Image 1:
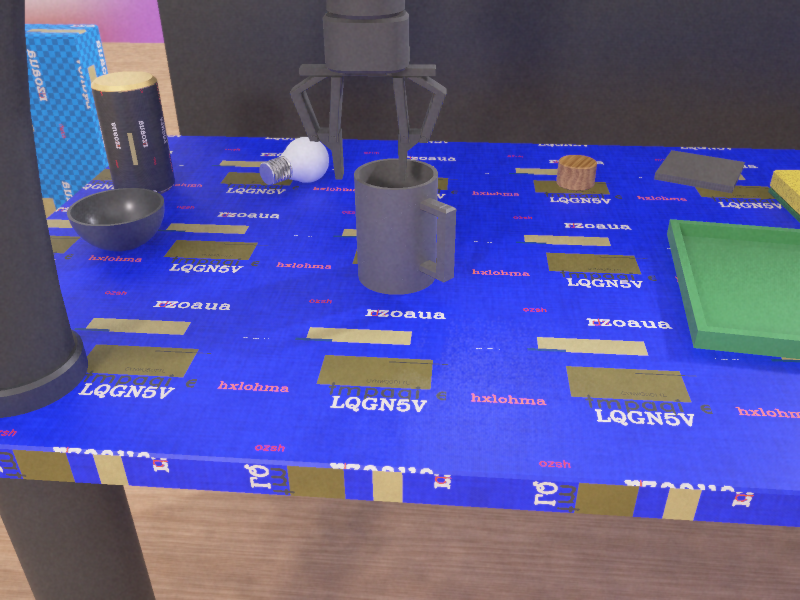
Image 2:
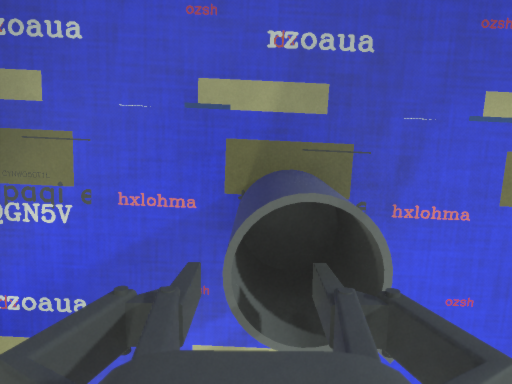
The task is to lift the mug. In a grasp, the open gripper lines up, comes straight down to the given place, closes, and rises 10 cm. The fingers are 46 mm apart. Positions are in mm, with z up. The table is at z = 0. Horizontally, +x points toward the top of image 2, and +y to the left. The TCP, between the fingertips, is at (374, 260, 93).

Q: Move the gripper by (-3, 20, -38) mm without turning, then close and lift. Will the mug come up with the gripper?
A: Yes.
